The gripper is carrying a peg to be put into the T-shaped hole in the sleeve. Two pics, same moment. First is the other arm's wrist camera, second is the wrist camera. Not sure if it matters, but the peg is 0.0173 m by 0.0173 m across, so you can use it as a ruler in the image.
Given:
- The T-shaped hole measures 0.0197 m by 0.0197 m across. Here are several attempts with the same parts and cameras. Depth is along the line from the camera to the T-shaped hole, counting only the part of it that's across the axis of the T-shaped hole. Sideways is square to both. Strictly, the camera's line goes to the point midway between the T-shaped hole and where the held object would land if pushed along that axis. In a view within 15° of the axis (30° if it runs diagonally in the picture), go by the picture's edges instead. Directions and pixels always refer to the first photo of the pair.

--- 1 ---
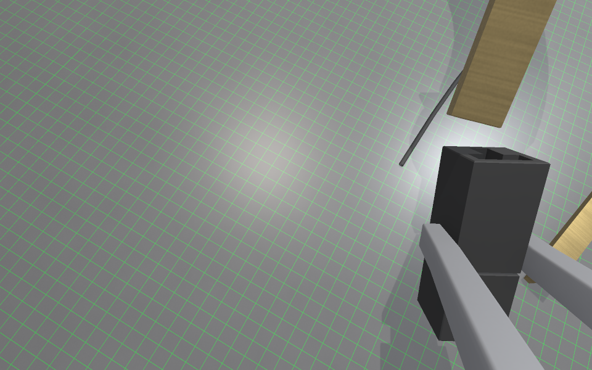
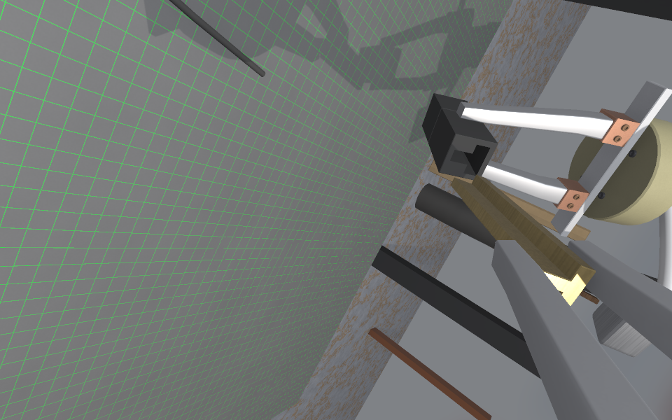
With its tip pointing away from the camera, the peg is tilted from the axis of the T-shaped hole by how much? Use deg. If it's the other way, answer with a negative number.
-7
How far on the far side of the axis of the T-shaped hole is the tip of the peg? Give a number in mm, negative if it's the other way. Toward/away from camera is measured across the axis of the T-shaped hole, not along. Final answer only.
-6.0
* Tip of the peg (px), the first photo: (467, 119)
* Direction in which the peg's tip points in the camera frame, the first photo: [-0.24, 0.92, 0.30]

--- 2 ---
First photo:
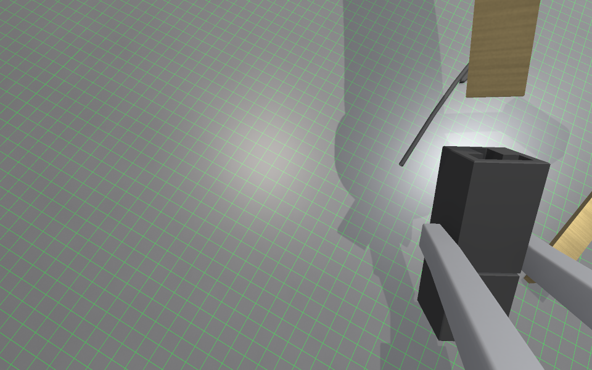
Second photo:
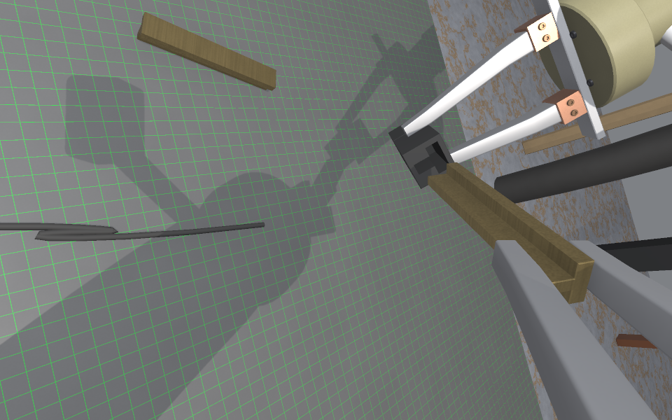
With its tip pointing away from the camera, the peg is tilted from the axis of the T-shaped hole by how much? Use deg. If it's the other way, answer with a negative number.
+10
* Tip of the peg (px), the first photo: (493, 92)
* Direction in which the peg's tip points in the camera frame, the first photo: [0.12, 0.90, 0.41]

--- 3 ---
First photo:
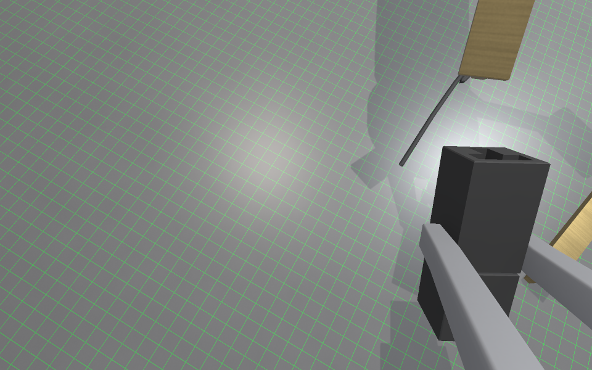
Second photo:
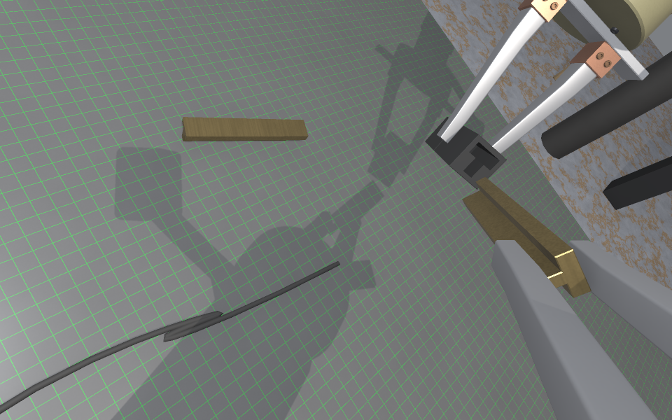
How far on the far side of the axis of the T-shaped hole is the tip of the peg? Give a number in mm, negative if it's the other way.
+12.2
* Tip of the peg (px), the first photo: (480, 78)
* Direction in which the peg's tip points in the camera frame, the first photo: [-0.13, 0.94, 0.31]

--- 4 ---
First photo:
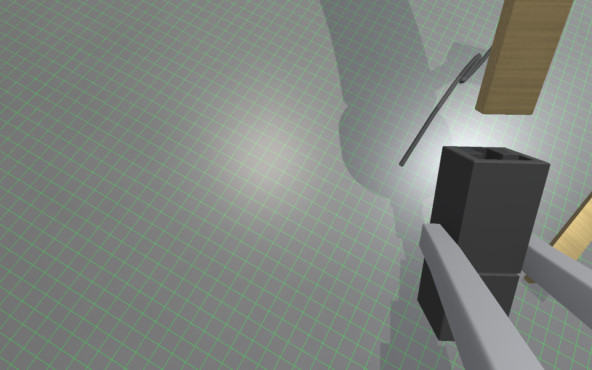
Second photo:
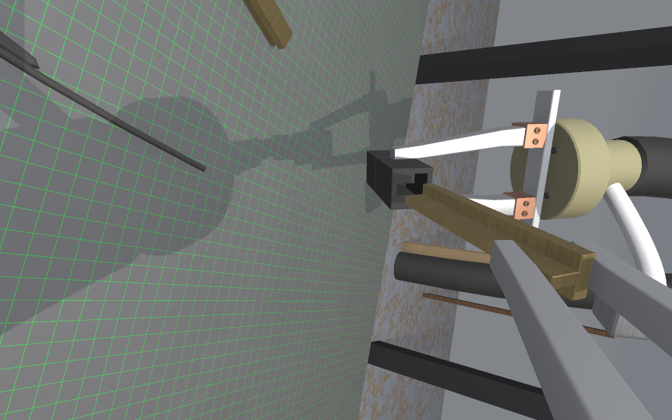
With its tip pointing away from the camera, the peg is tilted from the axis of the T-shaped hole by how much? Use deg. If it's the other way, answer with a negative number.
+9
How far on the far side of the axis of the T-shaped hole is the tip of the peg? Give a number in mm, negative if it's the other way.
+0.7
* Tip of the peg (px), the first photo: (494, 108)
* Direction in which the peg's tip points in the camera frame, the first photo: [-0.01, 0.88, 0.48]
